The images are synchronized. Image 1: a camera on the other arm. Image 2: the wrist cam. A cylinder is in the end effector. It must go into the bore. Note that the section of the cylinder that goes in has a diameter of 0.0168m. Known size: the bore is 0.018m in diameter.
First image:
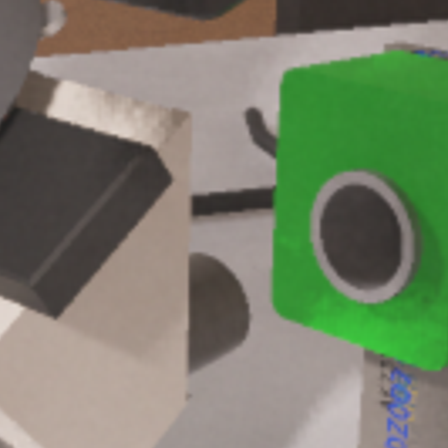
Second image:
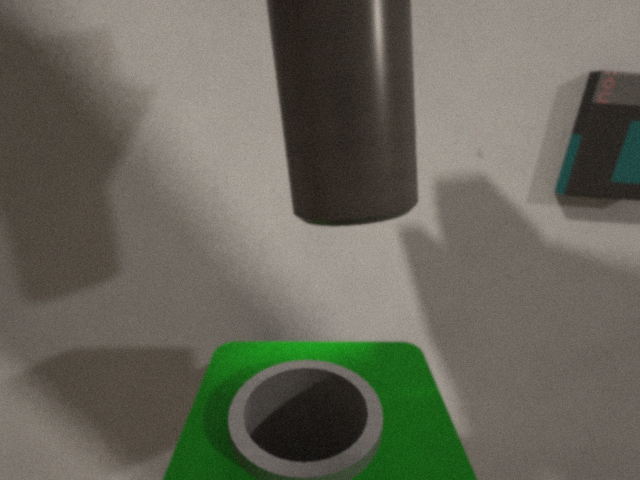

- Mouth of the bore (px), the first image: [360, 237]
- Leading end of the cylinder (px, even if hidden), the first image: [211, 301]
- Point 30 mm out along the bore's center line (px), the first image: [232, 274]
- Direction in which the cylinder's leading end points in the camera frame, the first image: [0.56, -0.33, 0.76]
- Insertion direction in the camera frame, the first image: [0.64, -0.22, 0.73]
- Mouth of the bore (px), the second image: [305, 408]
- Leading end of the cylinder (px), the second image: [355, 212]
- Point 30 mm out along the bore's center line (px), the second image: [303, 207]
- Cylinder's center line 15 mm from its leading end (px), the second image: [345, 95]
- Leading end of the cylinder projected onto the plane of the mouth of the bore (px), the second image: [348, 376]
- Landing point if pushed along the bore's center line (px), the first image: [327, 266]
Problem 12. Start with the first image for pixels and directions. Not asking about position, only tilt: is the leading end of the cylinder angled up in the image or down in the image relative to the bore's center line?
Up
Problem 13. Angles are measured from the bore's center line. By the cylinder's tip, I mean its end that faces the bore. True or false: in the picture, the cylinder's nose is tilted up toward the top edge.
True
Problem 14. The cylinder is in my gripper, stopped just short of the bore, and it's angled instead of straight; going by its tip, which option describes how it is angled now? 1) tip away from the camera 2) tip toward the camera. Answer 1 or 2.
1
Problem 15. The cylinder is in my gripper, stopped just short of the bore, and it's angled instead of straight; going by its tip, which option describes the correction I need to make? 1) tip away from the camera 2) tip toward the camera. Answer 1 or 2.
2
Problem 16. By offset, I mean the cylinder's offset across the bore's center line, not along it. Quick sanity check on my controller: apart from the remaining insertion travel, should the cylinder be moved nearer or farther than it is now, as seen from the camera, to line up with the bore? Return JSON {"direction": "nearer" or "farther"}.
{"direction": "nearer"}
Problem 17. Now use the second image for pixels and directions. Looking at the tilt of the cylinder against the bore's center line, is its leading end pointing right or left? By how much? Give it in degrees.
7 degrees right
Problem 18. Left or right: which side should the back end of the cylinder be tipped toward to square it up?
Right
